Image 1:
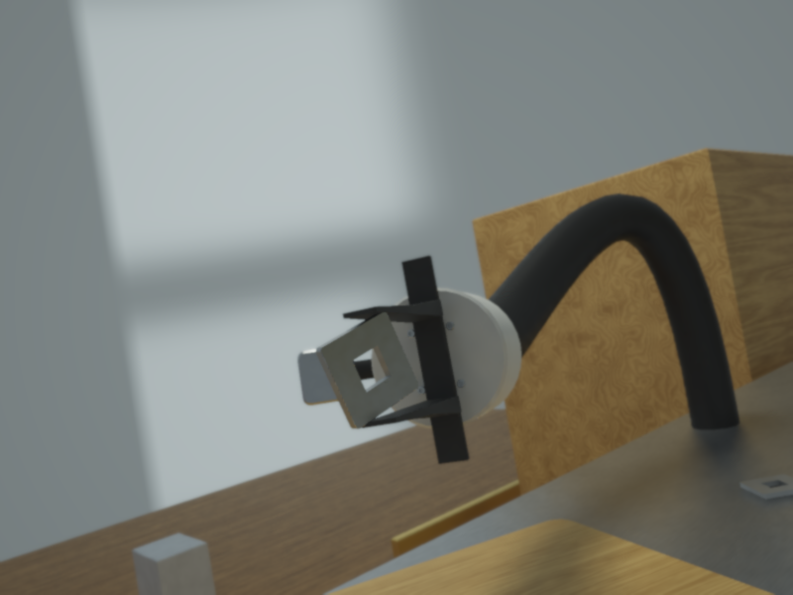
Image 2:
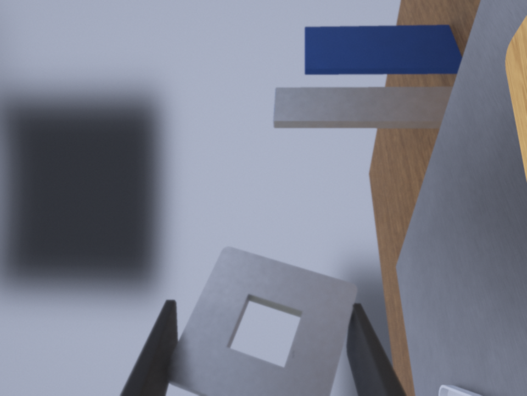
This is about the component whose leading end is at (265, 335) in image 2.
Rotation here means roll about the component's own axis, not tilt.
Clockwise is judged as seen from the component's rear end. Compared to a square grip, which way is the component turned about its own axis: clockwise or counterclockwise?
clockwise
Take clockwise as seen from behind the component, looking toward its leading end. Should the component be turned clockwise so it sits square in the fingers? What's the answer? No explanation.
no
